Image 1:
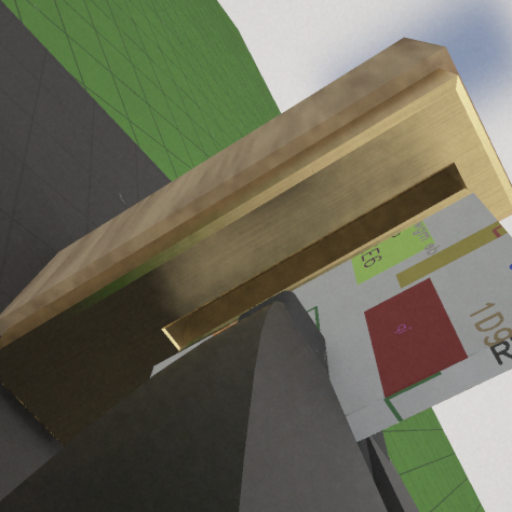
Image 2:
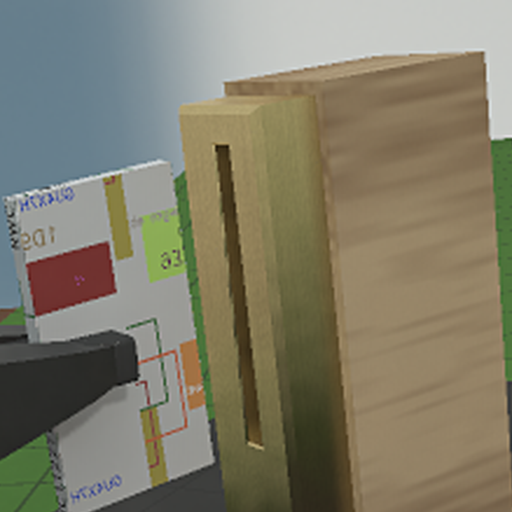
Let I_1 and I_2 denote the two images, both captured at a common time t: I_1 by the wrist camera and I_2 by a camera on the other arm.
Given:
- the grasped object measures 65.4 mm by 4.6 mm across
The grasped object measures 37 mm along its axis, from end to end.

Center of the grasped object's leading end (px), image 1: [310, 293]
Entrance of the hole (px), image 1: [308, 262]
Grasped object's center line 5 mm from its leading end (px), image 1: [311, 308]
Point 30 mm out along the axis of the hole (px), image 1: [315, 339]
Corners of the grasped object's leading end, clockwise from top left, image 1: [154, 365], [473, 191], [484, 213], [169, 382]
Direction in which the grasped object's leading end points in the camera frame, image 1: [-0.04, -0.44, 0.90]
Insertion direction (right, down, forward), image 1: [-0.03, -0.39, 0.92]
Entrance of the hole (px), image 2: [238, 299]
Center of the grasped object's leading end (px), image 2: [187, 315]
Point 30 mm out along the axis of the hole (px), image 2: [118, 331]
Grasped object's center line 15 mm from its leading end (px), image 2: [128, 333]
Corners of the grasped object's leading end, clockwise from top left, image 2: [158, 160], [171, 160], [214, 462], [201, 458]
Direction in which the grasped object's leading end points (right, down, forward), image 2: [0.80, -0.27, 0.53]
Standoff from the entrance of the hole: 13 mm
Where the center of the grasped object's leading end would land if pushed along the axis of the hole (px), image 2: [238, 301]
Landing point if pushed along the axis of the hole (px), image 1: [307, 263]
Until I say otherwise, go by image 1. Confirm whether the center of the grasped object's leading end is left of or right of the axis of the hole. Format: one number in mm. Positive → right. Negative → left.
0
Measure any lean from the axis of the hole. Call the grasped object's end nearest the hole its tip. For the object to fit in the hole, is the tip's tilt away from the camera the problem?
No
